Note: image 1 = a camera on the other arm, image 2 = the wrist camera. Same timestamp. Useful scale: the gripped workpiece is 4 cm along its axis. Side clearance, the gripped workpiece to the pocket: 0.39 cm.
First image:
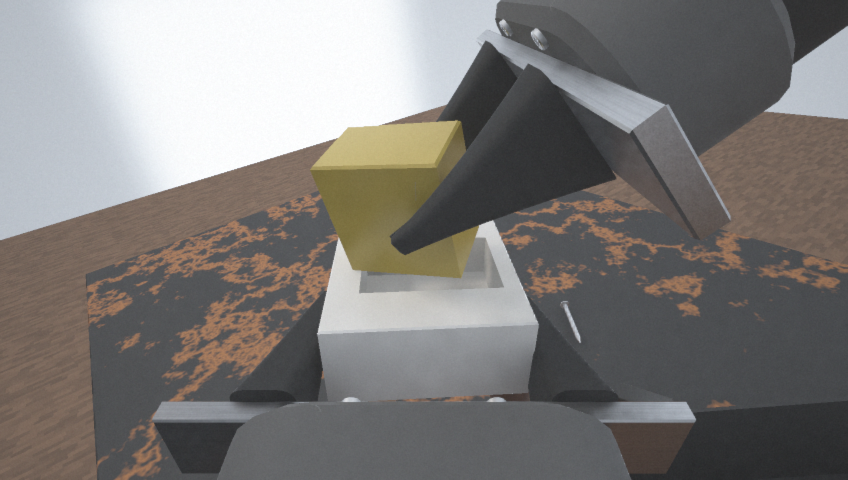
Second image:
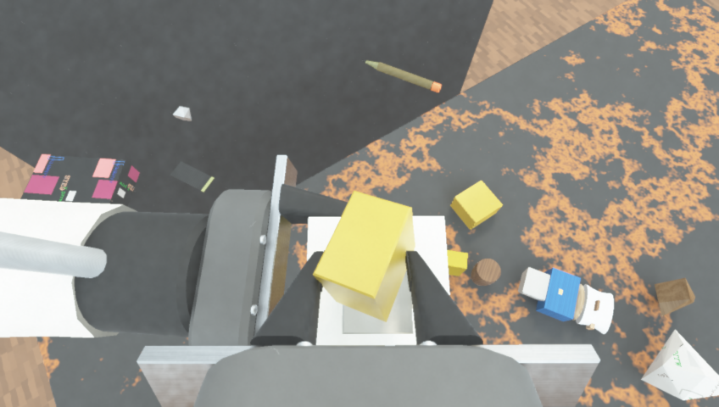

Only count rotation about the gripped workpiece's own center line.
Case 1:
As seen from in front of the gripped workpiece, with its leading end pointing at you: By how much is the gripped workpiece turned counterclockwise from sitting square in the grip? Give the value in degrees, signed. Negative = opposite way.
24
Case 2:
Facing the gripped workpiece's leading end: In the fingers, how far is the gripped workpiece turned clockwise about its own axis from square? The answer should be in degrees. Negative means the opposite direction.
-24
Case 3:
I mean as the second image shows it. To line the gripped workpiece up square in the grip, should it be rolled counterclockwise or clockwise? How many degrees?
counterclockwise, 24 deg
